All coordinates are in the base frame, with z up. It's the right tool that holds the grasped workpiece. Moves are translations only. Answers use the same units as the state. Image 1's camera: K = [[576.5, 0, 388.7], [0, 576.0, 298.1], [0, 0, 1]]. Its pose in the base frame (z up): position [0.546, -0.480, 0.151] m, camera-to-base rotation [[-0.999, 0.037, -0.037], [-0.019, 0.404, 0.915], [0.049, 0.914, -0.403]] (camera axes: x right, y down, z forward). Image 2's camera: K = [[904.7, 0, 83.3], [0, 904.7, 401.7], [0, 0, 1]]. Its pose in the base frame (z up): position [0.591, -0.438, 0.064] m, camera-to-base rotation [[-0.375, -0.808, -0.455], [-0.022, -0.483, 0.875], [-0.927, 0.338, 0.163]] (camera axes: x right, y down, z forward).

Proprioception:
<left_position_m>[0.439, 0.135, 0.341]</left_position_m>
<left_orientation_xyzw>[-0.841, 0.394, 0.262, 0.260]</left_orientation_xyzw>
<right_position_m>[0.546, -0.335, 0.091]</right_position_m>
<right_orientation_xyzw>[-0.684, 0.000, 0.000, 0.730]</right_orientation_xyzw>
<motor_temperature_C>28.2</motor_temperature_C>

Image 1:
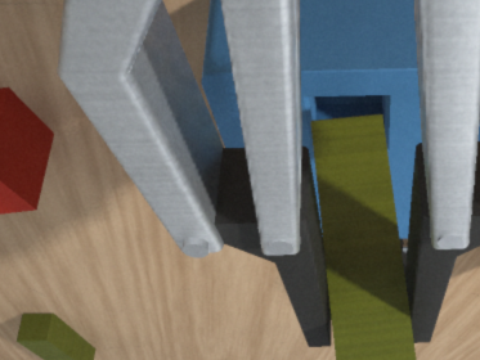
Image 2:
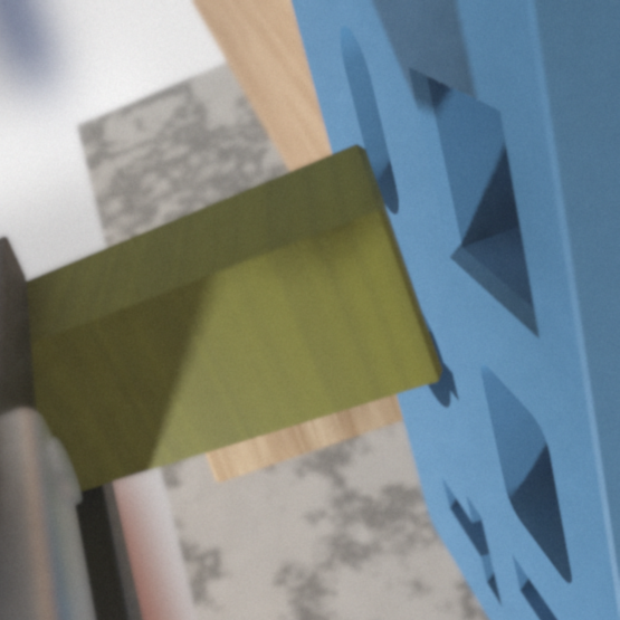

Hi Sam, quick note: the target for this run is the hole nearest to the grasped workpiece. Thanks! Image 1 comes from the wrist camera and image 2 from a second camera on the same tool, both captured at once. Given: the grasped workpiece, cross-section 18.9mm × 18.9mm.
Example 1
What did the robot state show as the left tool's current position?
[0.439, 0.135, 0.341]
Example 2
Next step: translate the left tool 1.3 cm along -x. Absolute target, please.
[0.426, 0.135, 0.341]
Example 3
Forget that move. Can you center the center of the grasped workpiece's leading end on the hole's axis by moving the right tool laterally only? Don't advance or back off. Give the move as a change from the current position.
[0.000, 0.008, 0.000]
